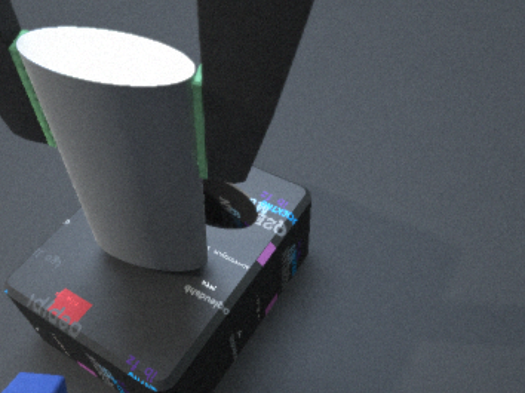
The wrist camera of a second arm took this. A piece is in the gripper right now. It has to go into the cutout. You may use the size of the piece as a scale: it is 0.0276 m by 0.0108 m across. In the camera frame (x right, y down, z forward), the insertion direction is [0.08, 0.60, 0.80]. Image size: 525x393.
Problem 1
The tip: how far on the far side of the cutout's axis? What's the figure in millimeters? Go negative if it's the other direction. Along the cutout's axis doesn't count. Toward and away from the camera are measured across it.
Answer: -14
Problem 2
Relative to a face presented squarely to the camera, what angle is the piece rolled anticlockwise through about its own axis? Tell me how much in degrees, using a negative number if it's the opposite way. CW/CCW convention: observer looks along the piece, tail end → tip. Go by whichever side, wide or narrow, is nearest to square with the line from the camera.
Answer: -31
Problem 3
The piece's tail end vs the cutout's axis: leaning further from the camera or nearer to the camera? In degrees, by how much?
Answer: 6° nearer
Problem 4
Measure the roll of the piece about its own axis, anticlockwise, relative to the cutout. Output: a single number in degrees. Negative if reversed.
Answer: 19
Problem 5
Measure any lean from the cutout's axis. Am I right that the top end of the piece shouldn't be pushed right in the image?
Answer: Yes
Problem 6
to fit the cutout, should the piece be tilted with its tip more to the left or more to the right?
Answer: right
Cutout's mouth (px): x=203, y=196
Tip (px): x=151, y=247
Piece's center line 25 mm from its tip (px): x=134, y=181
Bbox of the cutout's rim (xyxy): [153, 168, 257, 227]
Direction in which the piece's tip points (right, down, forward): [0.00, 0.52, 0.85]
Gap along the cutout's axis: 3 mm
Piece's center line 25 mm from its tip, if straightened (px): x=126, y=172
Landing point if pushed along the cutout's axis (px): x=153, y=254
